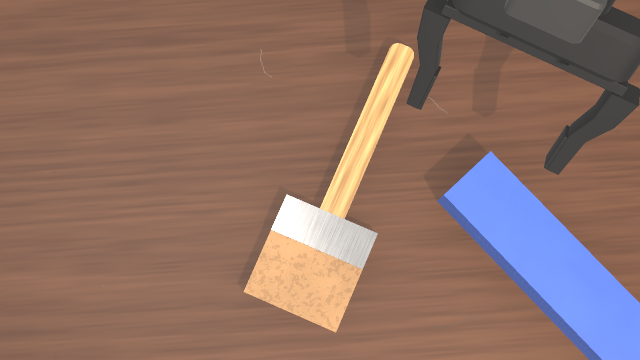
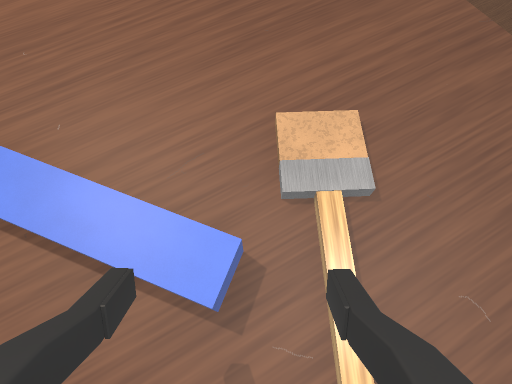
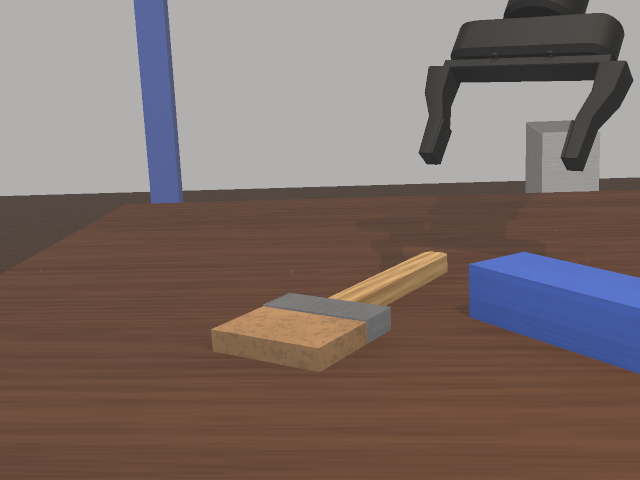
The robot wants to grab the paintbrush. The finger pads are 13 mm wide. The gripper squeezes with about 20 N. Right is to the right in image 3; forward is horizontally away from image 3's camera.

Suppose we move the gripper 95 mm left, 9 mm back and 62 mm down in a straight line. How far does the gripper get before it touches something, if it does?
All the way
